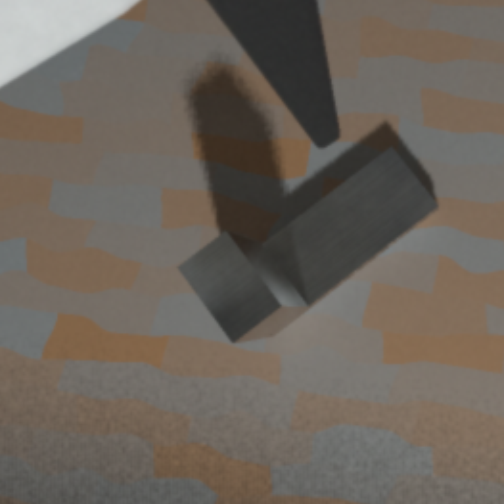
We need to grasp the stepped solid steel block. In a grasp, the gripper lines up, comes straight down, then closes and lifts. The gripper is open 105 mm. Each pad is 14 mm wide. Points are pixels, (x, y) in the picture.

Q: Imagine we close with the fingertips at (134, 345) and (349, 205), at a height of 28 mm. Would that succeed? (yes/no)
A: yes
